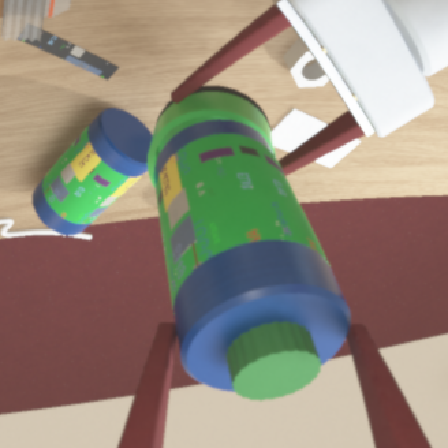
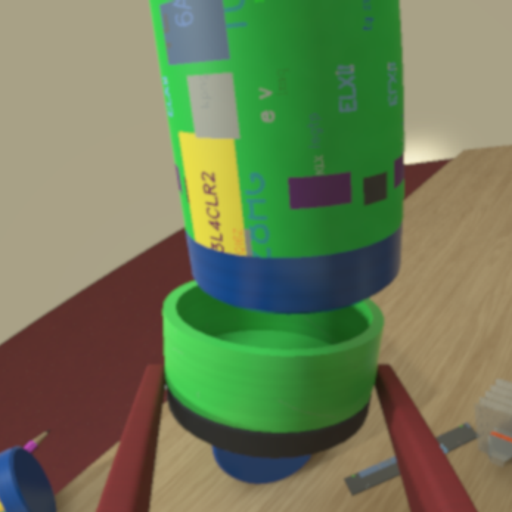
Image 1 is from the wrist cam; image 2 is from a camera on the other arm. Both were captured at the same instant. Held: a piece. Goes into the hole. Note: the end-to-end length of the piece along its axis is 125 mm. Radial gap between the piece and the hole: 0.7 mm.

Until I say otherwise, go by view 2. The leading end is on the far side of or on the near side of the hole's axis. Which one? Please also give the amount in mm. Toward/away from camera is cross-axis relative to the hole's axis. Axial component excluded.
5.7 mm to the near side
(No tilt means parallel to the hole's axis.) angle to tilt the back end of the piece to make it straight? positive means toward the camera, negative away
-9°
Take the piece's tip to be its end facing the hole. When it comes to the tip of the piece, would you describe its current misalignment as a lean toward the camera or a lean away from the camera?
Away
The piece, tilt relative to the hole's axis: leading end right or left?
right
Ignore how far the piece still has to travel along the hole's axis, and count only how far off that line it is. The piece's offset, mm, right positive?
6.2 mm
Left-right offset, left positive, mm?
-6.2 mm
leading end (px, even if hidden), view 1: (214, 170)
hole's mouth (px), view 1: (211, 167)
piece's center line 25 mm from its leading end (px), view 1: (223, 199)
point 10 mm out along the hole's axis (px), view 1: (211, 177)
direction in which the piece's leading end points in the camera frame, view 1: [-0.16, -0.76, 0.63]
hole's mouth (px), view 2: (274, 305)
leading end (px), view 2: (296, 264)
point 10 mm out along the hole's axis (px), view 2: (276, 276)
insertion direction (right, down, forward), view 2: [-0.01, 0.89, 0.46]
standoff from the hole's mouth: 16.2 mm
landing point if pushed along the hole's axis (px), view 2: (293, 313)
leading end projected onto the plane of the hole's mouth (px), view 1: (214, 155)
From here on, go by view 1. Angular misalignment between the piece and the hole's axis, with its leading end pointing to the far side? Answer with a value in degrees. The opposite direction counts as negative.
0
